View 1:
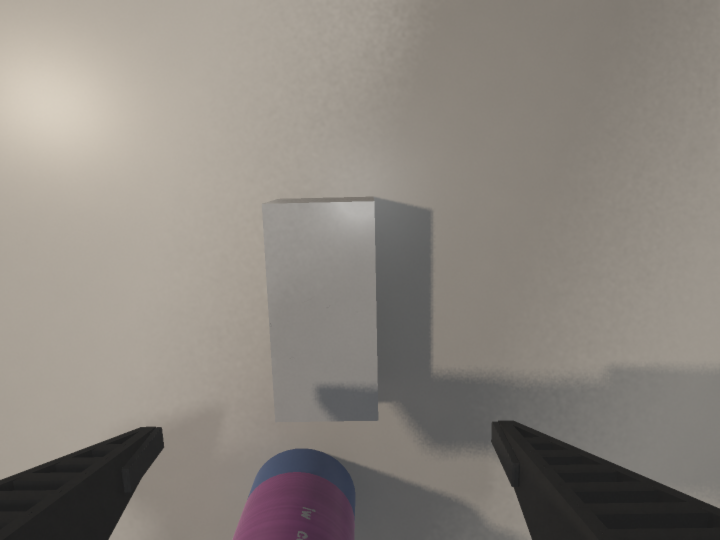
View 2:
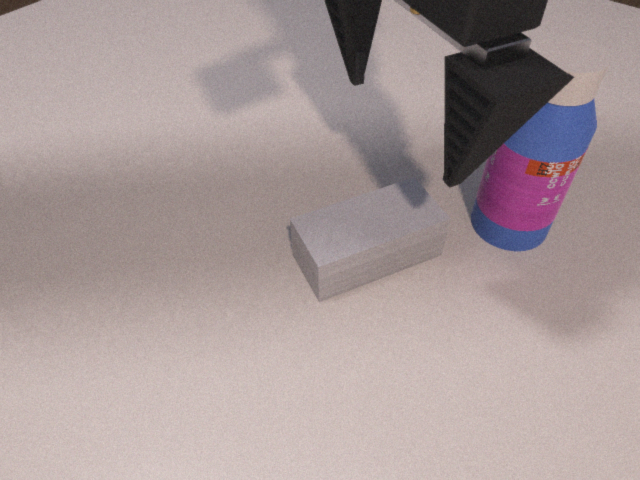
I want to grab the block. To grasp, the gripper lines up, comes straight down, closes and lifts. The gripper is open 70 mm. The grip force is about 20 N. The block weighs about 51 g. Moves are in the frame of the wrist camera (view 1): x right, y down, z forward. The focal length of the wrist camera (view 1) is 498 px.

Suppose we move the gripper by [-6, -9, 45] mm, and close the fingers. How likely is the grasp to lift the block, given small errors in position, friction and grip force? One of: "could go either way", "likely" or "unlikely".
could go either way
